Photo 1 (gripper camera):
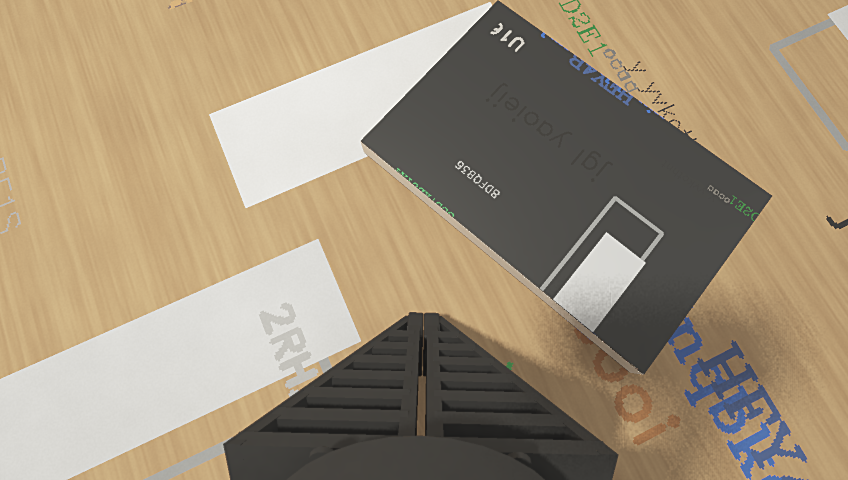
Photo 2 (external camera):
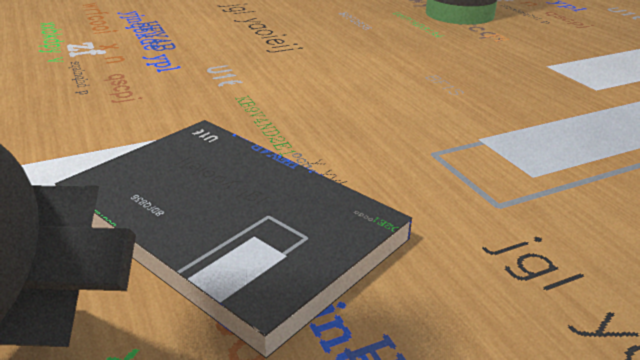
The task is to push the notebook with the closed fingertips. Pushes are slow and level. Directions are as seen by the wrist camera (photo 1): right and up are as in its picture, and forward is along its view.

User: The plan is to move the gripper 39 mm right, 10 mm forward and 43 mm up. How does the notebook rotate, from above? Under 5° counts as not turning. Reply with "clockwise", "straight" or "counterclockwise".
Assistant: straight

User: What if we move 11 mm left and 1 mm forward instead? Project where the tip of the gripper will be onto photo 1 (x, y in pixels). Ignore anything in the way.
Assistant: (393, 330)

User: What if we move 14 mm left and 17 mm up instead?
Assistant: (383, 281)

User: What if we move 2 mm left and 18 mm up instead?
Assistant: (417, 279)

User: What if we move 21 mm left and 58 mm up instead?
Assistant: (362, 166)
